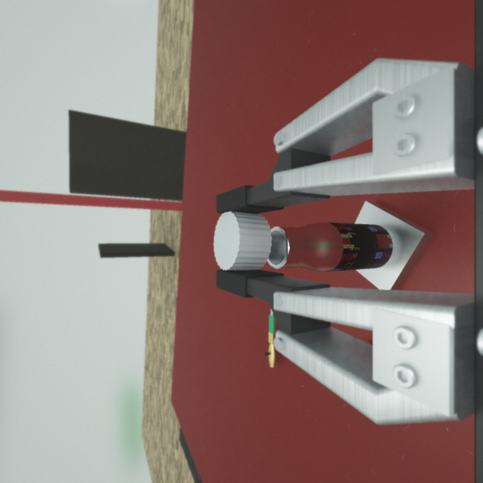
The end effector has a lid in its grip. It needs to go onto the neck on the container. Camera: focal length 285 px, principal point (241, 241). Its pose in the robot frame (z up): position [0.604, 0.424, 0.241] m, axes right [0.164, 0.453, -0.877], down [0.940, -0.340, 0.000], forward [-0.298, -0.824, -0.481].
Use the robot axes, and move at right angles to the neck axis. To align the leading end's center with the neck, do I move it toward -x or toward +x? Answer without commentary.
+x
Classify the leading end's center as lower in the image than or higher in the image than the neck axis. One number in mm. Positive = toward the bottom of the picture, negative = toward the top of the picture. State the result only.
-3
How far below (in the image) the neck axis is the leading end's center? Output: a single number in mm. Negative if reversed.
-3
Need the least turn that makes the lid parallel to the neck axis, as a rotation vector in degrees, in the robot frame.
[1, 3, 0]
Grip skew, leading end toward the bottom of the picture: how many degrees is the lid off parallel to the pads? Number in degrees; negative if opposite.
3
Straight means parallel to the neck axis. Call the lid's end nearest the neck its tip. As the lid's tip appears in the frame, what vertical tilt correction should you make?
Tip tilted up
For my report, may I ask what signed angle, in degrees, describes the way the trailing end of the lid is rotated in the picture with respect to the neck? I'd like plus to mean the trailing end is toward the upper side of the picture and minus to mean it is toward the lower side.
+3°
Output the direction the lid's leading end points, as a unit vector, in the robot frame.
[0.05, -0.02, -1.00]
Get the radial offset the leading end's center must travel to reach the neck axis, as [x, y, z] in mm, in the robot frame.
[2.9, -1.0, 0.0]
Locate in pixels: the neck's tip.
(275, 247)
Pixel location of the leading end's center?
(255, 242)
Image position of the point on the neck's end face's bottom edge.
(275, 267)
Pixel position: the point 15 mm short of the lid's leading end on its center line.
(231, 240)
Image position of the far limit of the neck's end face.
(264, 247)
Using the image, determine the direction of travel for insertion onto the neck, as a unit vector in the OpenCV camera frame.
[0.88, 0.00, 0.48]
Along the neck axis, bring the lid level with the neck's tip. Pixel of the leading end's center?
(275, 242)
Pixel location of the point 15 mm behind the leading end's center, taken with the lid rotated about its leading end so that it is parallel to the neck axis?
(231, 242)
